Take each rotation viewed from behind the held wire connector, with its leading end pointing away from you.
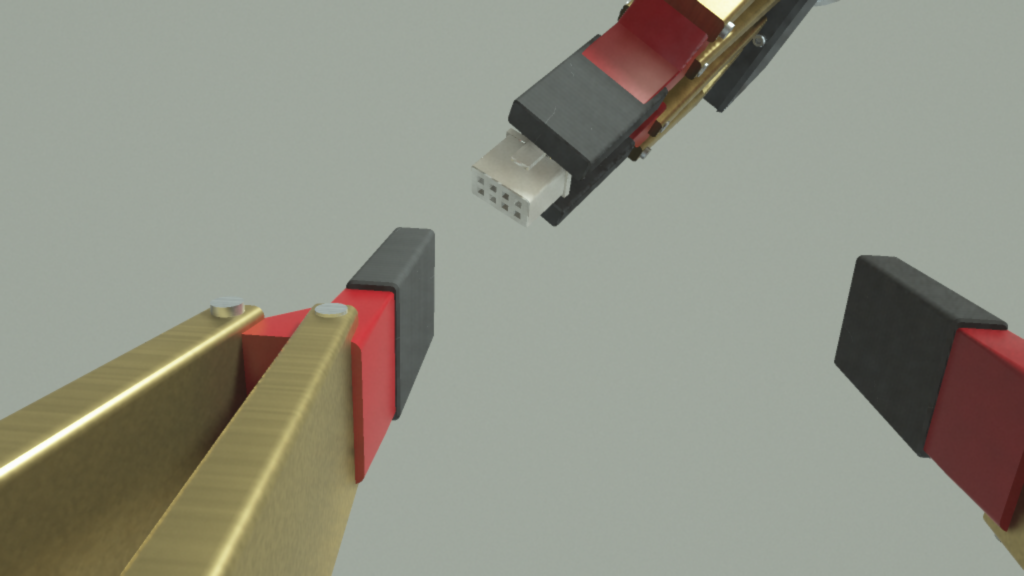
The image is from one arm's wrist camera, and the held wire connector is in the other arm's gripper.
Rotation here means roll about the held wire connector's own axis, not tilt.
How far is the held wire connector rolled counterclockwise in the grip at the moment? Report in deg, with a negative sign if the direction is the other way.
-14
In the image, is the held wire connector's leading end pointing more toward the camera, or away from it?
toward
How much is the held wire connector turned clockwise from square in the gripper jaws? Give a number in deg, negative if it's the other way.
14
